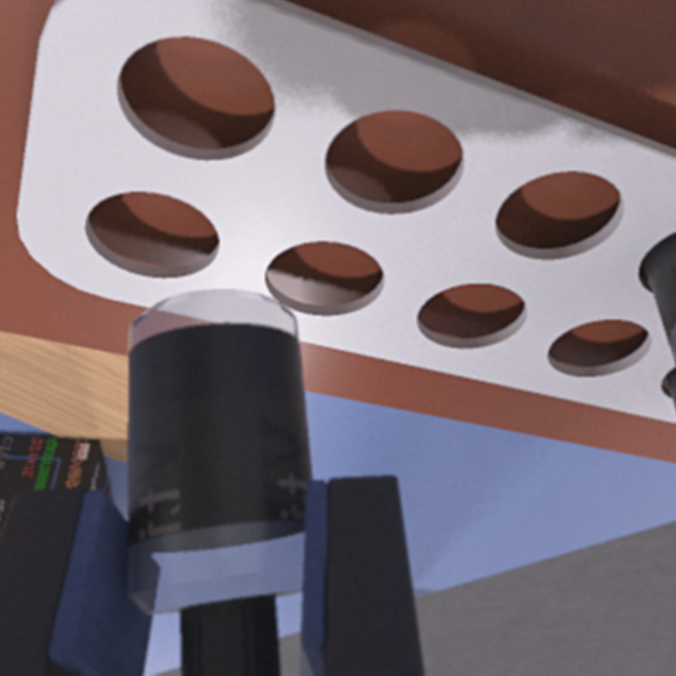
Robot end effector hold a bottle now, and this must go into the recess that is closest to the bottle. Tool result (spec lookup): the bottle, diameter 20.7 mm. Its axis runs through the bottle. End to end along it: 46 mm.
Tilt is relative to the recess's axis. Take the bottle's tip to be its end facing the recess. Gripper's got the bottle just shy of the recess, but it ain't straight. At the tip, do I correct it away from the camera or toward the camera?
Away

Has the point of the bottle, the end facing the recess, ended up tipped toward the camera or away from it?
Toward the camera

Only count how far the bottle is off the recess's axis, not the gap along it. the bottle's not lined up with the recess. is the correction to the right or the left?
to the left

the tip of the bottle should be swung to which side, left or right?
right

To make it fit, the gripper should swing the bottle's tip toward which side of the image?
Right

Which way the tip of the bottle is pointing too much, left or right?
It points too much to the left.
